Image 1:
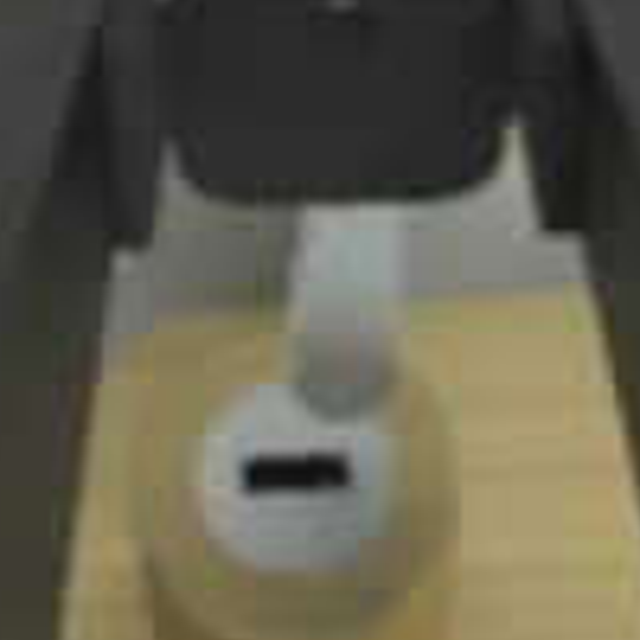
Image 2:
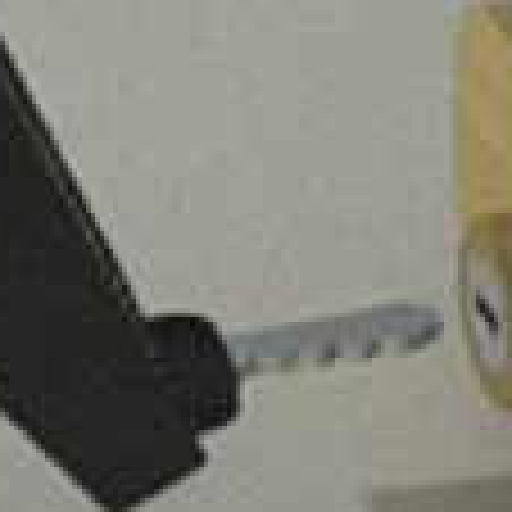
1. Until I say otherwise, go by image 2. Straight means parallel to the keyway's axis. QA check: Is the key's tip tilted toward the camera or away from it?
The tip is tilted 2.2° toward the camera.

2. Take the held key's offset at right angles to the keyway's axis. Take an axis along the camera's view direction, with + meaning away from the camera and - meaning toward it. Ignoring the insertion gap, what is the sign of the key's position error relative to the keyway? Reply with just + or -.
+

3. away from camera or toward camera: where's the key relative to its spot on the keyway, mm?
away from camera, 3.6 mm

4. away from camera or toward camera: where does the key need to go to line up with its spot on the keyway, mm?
toward camera, 3.6 mm
